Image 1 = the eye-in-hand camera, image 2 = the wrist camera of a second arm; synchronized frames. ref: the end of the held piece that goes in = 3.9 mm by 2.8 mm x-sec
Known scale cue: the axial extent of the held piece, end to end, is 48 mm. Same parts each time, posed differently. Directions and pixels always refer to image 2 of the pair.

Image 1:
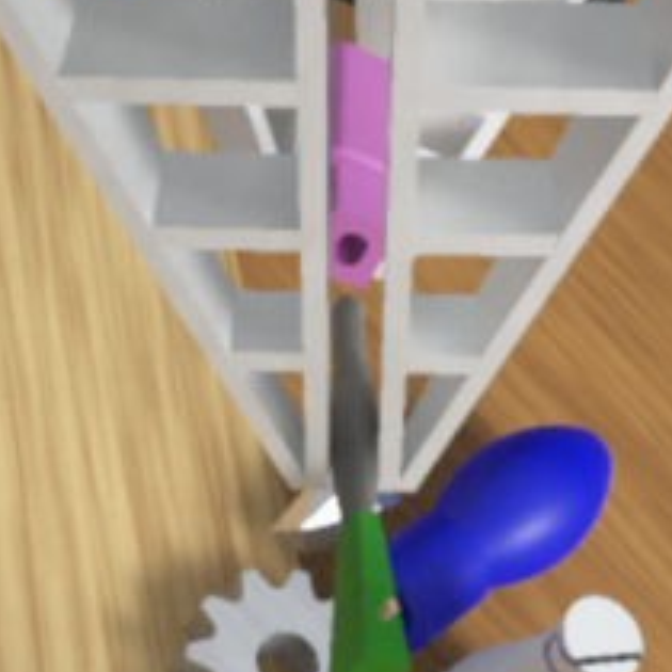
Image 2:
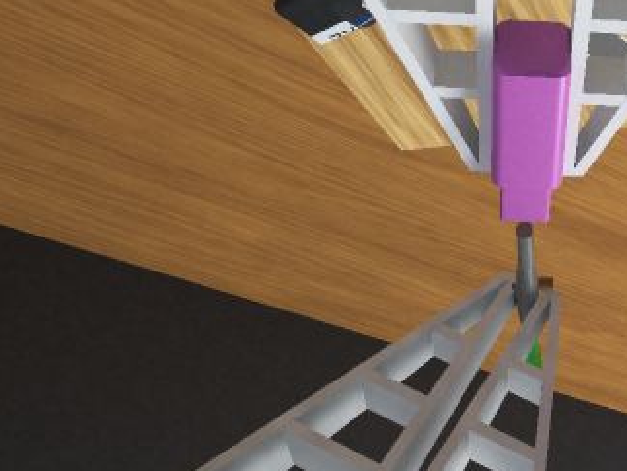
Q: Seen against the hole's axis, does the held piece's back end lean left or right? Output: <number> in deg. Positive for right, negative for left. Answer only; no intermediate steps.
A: 3.5

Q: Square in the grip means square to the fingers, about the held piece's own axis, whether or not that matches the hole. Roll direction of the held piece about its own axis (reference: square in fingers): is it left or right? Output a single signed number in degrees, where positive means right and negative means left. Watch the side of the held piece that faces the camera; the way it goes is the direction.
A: 27.9

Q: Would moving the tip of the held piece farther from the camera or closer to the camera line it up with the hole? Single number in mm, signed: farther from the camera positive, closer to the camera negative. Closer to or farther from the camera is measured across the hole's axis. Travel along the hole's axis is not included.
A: -1.0
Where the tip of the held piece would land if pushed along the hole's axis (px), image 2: (526, 196)
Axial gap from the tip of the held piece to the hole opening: 8.6 mm

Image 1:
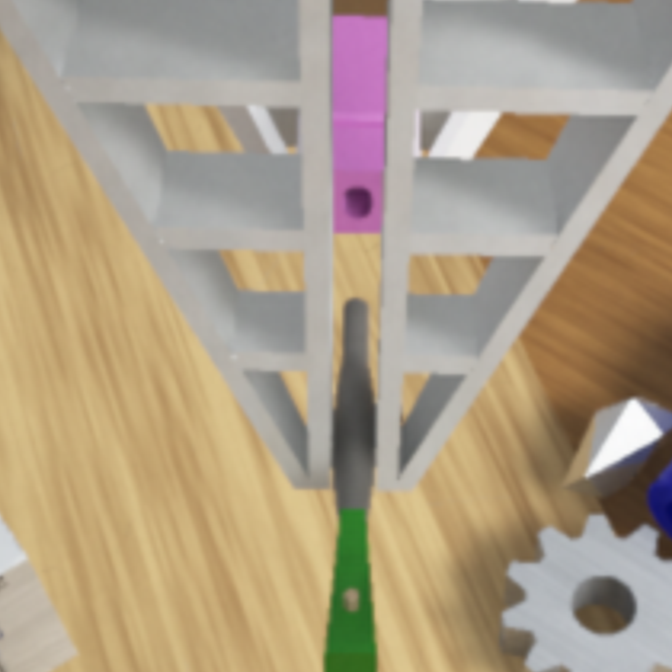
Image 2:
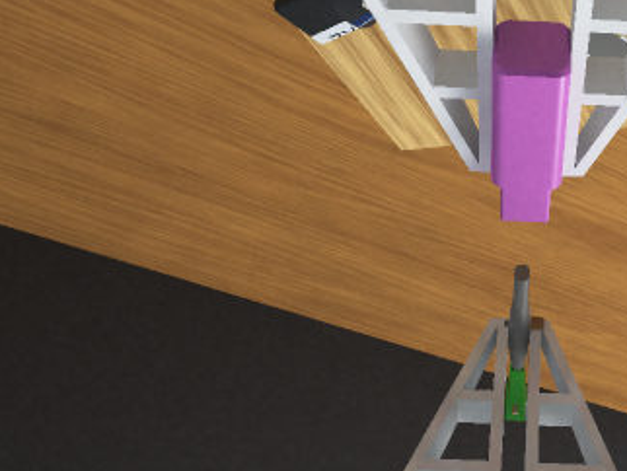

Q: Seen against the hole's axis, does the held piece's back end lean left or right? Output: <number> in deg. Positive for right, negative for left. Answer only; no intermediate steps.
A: 0.0

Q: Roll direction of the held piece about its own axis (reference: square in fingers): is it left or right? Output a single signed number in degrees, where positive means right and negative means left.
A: 0.0

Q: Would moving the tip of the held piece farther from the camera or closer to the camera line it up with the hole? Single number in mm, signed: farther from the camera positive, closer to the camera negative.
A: 0.0
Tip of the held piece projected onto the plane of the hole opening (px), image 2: (525, 200)
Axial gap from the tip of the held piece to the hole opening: 19.4 mm

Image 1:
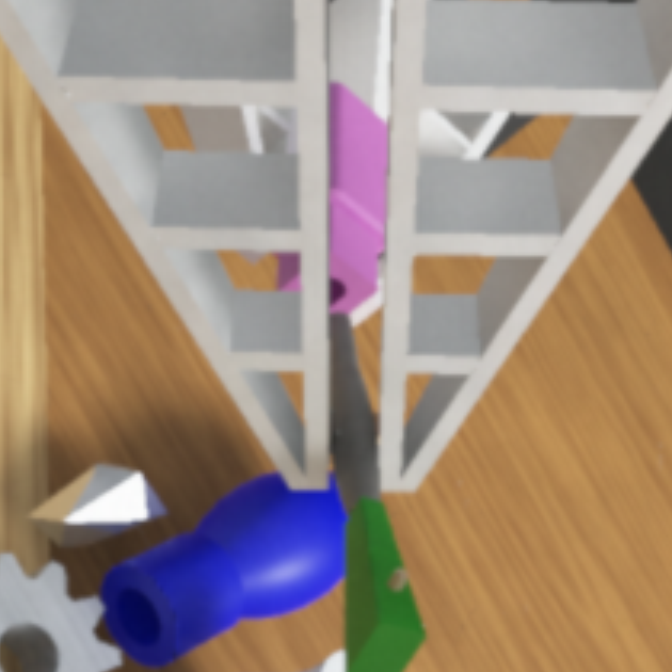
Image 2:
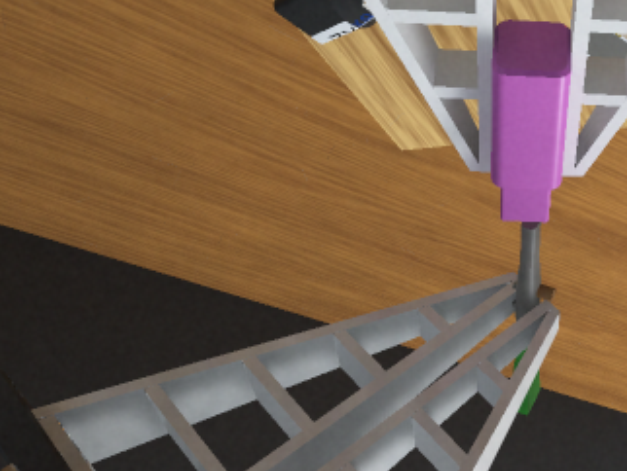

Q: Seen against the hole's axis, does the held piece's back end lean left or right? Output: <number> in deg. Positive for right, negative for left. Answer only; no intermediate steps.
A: 0.6

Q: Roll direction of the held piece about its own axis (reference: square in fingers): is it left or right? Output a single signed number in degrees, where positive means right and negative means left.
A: 23.5

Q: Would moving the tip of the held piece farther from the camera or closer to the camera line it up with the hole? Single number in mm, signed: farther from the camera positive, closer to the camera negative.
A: 0.3
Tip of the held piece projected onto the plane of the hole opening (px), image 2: (532, 202)
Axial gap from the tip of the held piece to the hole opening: 4.8 mm

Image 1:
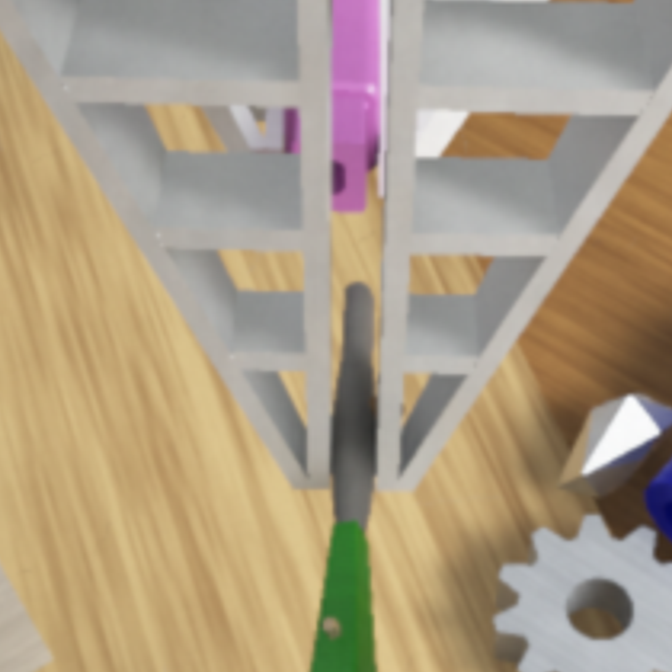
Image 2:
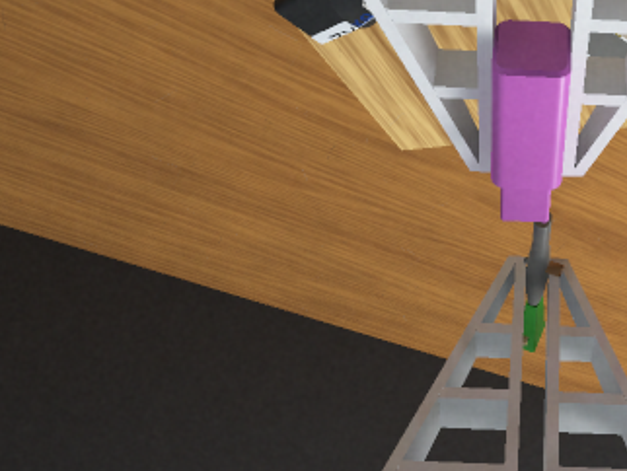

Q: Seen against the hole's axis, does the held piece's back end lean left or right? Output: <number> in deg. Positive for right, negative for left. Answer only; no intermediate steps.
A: -1.2

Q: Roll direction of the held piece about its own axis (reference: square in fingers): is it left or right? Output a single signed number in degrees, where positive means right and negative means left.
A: -18.5

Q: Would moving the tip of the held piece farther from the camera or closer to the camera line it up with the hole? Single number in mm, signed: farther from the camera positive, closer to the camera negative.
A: -6.3
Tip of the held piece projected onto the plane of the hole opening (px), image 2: (546, 173)
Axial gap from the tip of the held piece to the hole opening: 11.7 mm

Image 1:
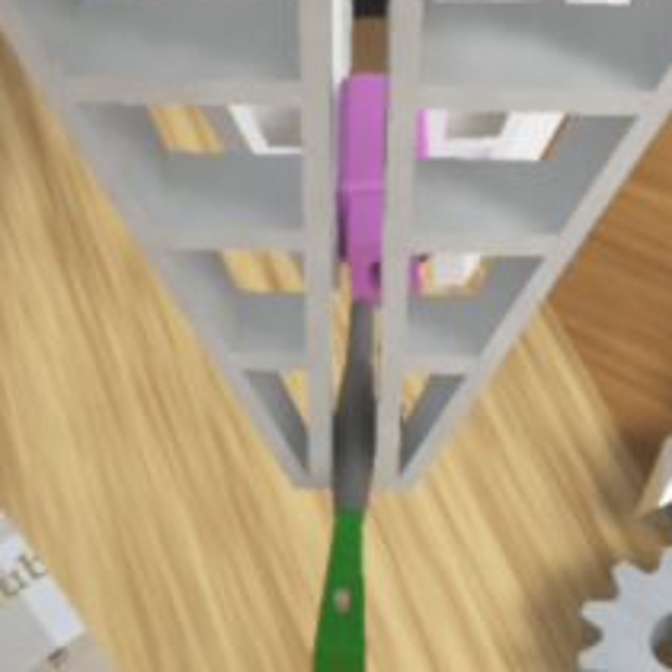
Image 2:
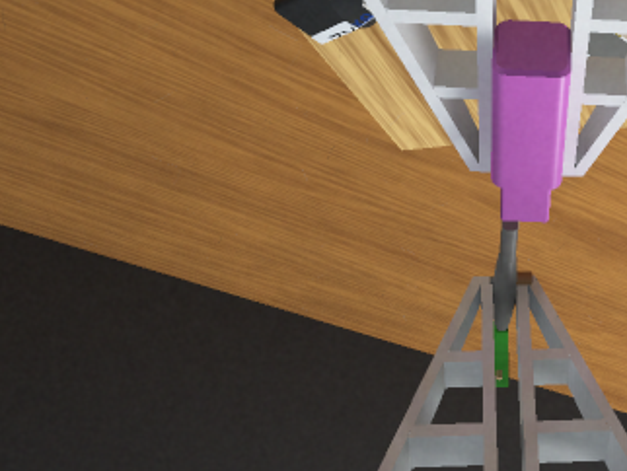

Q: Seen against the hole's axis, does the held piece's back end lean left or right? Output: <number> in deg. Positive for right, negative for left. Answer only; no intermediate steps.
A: -2.0

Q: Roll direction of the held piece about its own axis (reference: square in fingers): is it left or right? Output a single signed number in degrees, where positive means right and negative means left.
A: 0.0

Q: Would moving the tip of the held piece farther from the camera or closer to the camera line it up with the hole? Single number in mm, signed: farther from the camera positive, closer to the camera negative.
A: -0.1
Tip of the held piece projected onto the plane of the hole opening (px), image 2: (510, 199)
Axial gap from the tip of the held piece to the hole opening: 5.7 mm

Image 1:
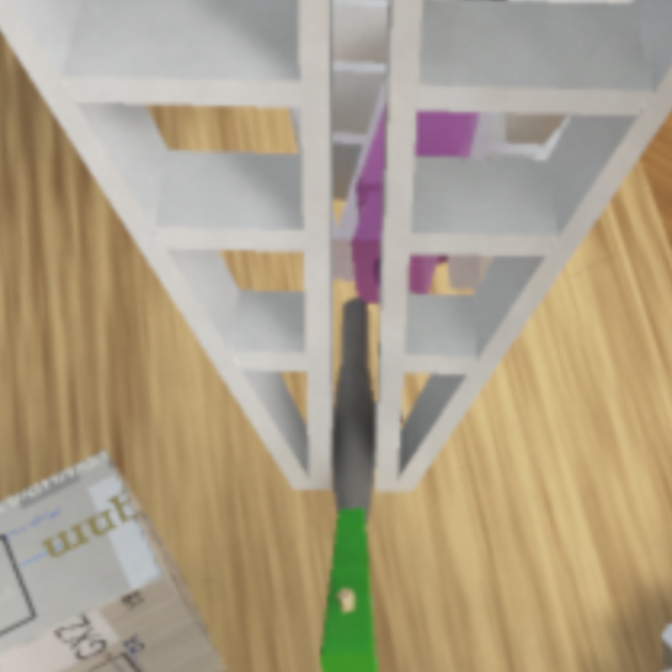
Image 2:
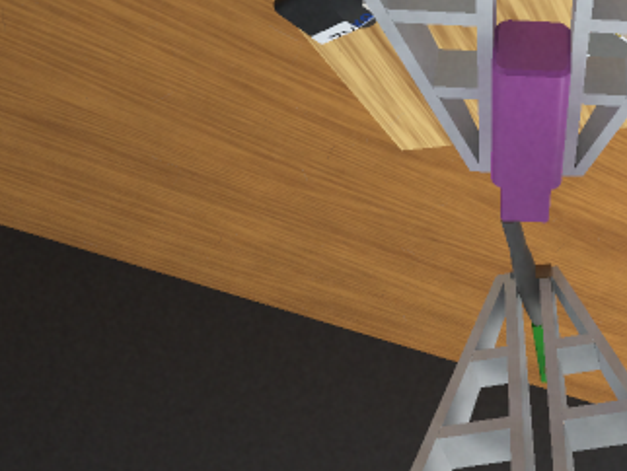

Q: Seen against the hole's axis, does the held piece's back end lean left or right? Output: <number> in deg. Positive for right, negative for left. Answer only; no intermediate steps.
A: 11.7

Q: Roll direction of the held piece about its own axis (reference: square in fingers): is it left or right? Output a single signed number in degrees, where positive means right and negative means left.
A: -6.0

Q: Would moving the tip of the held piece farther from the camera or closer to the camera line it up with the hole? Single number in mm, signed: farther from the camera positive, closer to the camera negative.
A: -1.2
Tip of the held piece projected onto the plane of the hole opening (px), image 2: (509, 194)
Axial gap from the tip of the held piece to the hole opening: 5.2 mm
